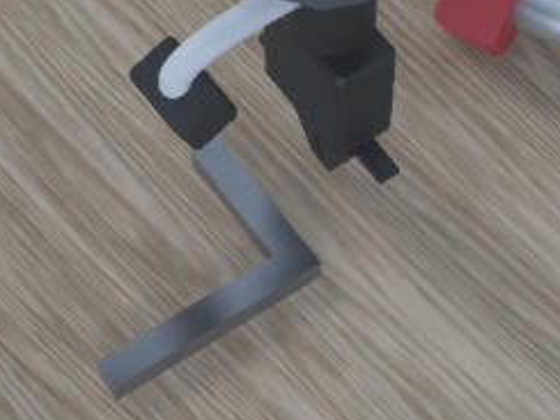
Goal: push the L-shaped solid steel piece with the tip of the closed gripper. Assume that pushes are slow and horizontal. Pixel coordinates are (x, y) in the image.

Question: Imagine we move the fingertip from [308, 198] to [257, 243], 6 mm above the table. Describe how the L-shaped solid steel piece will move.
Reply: It slides along with almost no turn.
